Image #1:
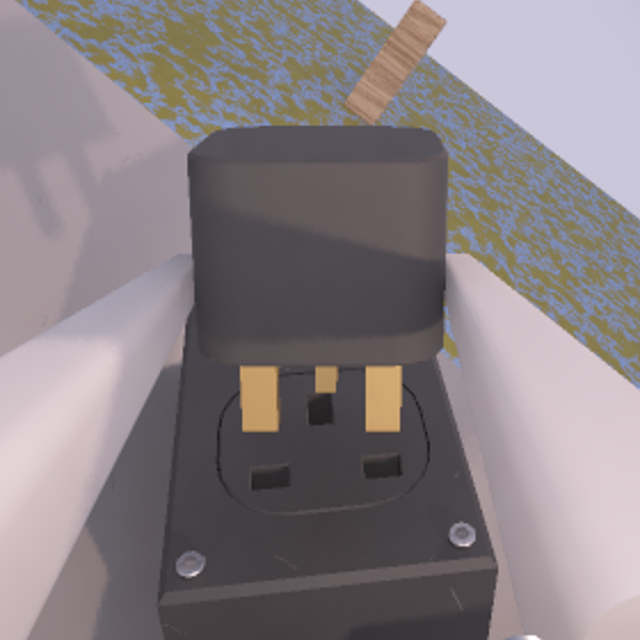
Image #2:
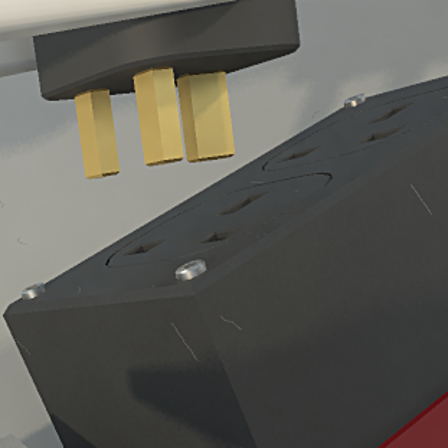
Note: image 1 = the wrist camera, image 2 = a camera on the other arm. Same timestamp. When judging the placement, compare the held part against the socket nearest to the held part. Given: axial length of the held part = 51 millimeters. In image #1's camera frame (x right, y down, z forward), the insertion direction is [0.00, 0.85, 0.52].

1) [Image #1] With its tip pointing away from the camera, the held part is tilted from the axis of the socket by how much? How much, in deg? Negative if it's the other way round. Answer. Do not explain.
-17
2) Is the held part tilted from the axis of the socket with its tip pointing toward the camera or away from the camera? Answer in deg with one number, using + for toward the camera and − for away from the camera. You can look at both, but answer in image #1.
17
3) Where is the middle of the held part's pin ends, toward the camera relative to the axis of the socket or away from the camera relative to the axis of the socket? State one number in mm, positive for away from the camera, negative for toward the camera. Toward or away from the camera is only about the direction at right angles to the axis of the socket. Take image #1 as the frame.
-3.7
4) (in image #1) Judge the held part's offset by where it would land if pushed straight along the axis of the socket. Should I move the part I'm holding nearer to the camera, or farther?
I should move it farther.
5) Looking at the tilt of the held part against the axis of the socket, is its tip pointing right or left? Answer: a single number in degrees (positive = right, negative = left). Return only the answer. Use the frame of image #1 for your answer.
-1
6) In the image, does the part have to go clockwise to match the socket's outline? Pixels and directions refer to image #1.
No.
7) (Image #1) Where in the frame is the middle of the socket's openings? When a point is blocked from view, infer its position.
[322, 434]
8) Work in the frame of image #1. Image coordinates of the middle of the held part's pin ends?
[324, 402]
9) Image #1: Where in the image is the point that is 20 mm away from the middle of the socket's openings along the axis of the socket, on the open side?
[320, 361]
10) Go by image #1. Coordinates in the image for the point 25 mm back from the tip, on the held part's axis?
[323, 280]
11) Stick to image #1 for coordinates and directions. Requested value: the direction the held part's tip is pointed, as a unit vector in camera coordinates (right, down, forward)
[0.00, 0.97, 0.24]
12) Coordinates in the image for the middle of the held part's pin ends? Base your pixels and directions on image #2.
[177, 164]
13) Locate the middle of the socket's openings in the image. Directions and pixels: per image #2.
[215, 220]
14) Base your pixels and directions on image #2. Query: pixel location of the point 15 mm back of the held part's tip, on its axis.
[166, 81]
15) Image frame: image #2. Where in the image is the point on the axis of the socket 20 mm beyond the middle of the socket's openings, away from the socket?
[174, 120]
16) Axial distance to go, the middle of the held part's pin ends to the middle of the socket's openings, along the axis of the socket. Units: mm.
12.7 mm
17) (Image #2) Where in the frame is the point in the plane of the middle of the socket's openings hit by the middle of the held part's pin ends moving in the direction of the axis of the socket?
[202, 228]
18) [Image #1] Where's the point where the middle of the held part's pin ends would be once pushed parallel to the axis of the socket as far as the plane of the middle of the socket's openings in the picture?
[326, 448]
